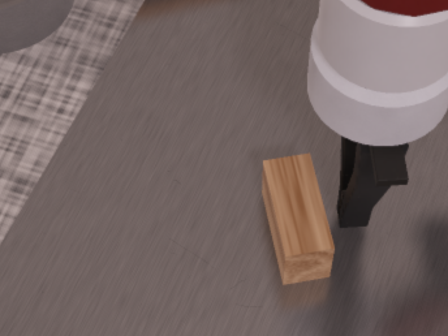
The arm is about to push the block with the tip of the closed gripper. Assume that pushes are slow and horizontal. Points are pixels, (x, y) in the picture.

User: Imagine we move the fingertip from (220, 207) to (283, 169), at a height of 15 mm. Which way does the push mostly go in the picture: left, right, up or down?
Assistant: right

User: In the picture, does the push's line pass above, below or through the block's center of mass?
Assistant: Above it

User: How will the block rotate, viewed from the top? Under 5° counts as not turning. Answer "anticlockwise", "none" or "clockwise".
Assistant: clockwise
